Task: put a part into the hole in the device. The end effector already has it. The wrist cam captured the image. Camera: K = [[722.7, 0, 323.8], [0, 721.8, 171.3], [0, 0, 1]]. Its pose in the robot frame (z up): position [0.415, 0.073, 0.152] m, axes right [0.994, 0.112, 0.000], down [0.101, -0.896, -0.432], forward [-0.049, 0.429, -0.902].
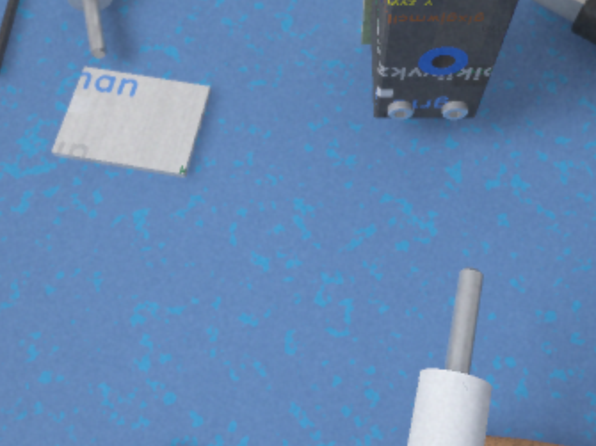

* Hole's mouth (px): (443, 61)
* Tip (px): (472, 270)
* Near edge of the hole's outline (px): (442, 54)
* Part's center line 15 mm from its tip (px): (458, 360)
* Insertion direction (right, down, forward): [0.00, -0.90, 0.43]
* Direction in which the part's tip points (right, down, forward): [0.23, -0.87, 0.43]
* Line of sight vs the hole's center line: 56°
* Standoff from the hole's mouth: 44.4 mm
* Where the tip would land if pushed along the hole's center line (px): (451, 47)

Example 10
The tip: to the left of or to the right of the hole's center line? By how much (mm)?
Right, 1.8 mm

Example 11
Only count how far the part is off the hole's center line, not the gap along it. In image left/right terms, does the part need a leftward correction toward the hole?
Yes

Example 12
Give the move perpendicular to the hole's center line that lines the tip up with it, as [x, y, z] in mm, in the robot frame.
[-0.9, -0.1, -4.7]

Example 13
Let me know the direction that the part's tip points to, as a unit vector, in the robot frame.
[0.12, 0.99, -0.01]

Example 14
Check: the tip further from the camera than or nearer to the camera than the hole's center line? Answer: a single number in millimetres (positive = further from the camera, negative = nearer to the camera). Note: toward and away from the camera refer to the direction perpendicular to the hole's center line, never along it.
-4.4

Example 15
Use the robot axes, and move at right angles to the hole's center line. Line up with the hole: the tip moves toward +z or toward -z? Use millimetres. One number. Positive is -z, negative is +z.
4.7

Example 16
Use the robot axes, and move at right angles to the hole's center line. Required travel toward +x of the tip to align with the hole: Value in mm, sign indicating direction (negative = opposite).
-0.9

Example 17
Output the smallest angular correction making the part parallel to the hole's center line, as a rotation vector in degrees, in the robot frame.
[0, 0, 13]

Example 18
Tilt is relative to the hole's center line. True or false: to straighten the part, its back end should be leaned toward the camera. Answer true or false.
false

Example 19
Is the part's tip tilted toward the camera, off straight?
No.
